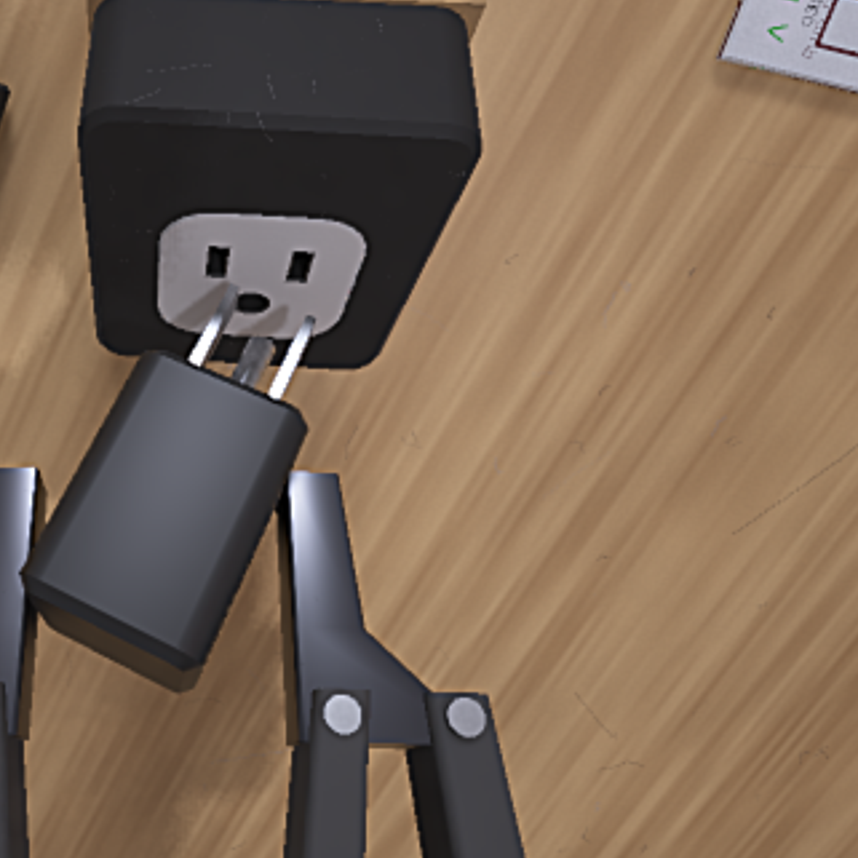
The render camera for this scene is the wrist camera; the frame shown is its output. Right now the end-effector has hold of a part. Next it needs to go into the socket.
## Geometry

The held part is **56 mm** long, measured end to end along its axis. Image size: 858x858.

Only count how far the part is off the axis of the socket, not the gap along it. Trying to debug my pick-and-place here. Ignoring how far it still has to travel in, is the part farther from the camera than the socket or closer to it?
Farther
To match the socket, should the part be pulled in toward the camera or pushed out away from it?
Pulled in
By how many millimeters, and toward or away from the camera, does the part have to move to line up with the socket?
5 mm toward the camera.
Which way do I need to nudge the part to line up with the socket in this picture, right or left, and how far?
Left, 2 mm
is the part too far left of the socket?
no
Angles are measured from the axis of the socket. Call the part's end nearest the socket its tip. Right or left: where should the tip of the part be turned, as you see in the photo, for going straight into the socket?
left
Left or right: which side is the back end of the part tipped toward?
Left
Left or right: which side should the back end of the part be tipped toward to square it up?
Right
